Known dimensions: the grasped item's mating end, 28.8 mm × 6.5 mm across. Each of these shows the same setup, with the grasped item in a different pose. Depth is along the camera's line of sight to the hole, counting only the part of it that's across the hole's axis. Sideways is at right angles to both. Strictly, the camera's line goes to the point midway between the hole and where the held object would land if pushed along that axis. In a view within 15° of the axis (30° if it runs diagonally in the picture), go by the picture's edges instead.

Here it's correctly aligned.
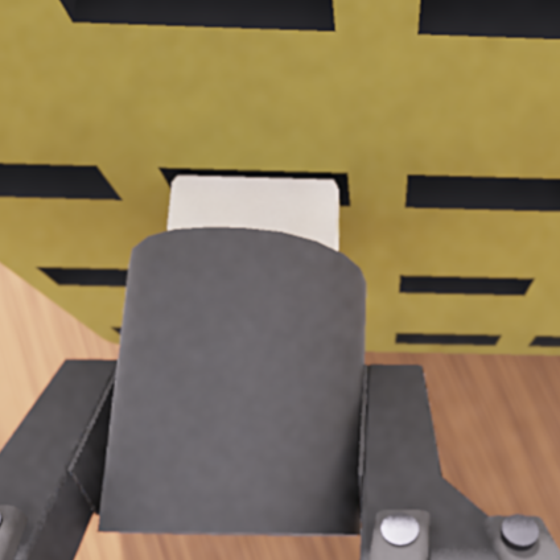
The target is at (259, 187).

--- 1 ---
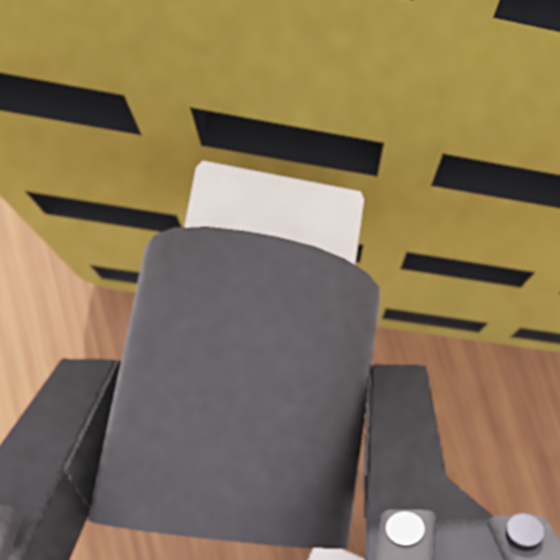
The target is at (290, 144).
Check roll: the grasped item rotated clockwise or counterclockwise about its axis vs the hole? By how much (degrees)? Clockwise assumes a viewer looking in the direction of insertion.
0°
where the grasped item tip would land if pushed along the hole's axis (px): (288, 151)

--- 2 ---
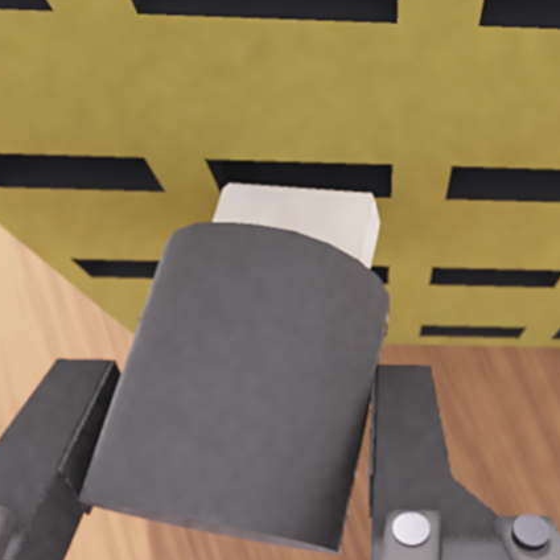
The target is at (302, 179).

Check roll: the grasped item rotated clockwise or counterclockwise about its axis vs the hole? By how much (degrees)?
9° counterclockwise
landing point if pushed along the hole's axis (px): (304, 187)

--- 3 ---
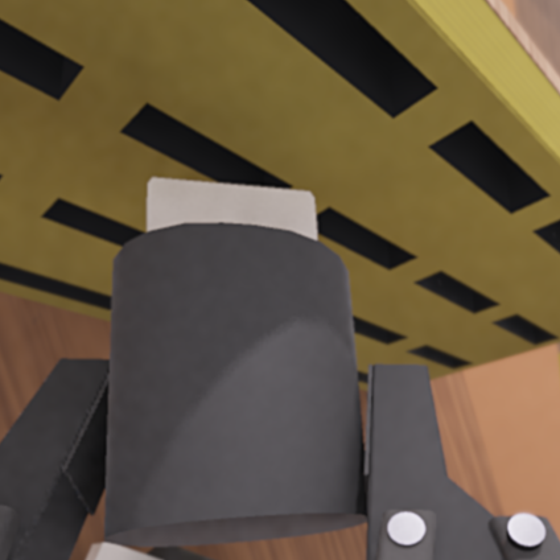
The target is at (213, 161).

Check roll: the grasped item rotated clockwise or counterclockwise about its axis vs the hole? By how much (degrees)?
33° counterclockwise
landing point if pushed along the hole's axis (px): (235, 138)

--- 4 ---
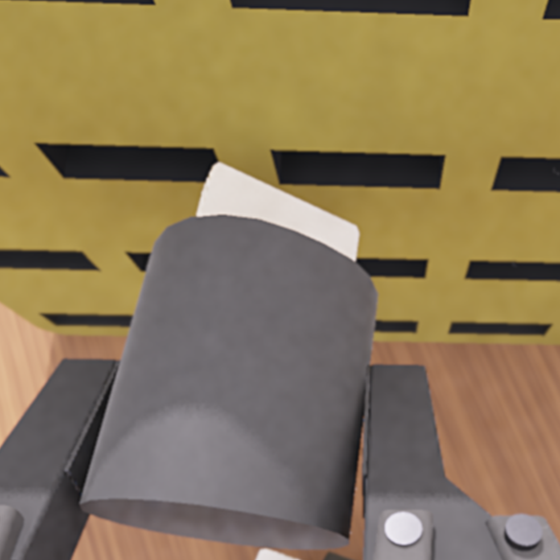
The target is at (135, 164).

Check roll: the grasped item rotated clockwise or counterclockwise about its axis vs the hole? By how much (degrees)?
30° clockwise
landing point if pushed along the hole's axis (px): (287, 167)

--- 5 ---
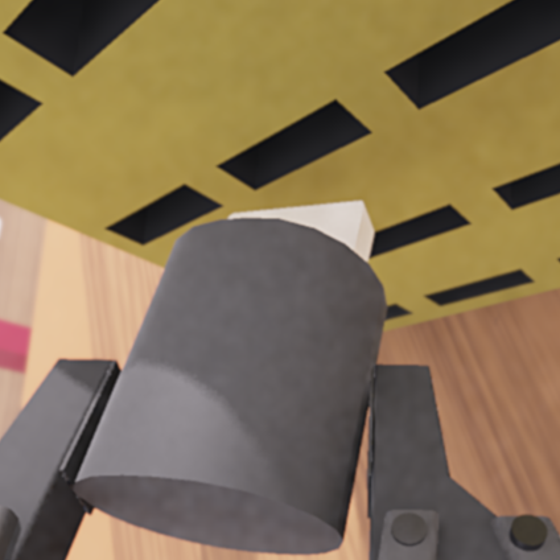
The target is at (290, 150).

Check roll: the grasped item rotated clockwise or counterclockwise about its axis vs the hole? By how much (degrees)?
20° clockwise
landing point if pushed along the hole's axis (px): (304, 160)
